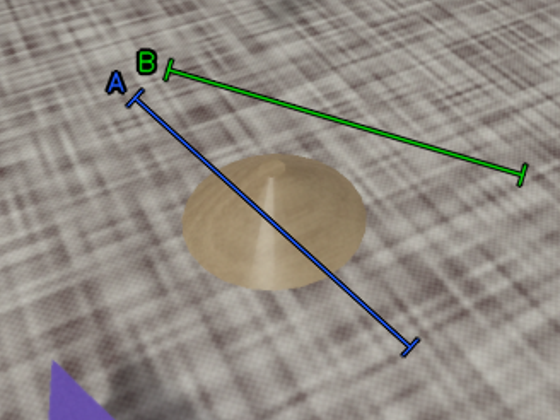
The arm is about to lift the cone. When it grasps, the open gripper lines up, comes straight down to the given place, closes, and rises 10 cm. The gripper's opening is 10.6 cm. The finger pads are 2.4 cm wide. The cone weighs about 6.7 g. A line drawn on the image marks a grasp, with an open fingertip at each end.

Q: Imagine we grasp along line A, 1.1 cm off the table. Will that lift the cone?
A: No.
